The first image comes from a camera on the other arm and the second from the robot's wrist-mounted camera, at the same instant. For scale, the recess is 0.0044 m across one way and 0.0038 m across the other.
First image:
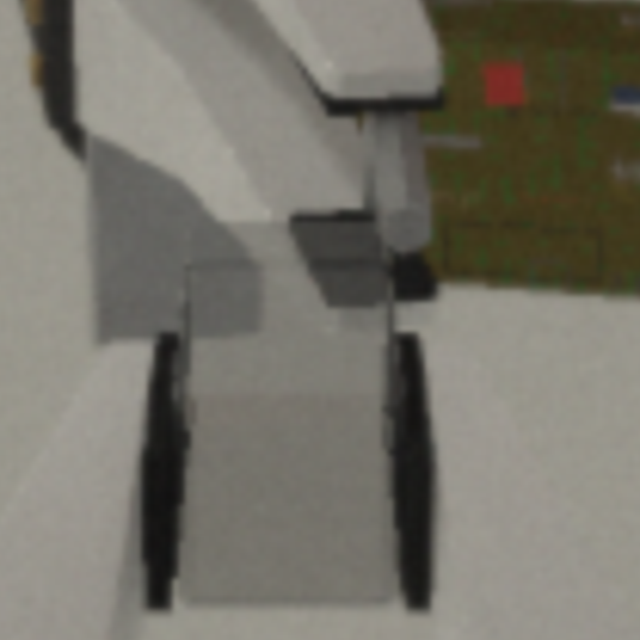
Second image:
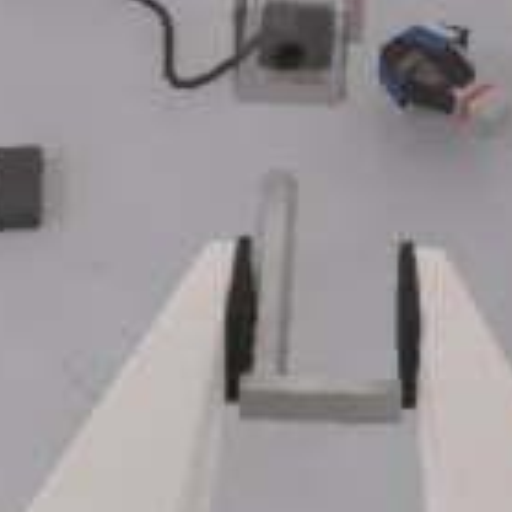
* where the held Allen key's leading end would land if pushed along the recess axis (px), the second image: (284, 118)
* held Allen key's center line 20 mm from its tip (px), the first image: (394, 126)

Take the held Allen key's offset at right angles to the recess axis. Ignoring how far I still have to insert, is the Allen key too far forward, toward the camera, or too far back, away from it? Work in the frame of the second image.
It's too far back.

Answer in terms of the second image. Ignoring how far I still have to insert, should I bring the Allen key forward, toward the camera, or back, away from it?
I should bring it forward.

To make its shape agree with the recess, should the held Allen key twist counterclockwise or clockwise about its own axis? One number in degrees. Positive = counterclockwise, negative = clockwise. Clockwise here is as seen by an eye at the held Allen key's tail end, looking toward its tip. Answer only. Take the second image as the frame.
0

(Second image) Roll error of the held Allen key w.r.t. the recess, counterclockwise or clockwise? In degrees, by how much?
0 deg
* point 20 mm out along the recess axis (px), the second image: (281, 154)
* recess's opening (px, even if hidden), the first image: (288, 318)
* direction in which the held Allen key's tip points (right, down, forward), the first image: [0.00, 0.35, -0.94]
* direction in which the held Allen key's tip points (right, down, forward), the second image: [0.02, -0.52, 0.85]
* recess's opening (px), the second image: (290, 57)
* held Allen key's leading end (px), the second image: (279, 181)
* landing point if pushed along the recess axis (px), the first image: (416, 311)
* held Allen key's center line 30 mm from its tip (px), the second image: (265, 369)
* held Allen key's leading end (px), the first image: (406, 229)
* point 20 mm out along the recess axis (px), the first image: (288, 196)
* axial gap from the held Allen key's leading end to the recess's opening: 13.0 mm
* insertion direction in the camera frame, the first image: [0.00, 0.35, -0.94]

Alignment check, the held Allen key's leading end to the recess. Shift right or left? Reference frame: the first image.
left

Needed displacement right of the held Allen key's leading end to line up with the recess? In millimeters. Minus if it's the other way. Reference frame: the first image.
-7.8
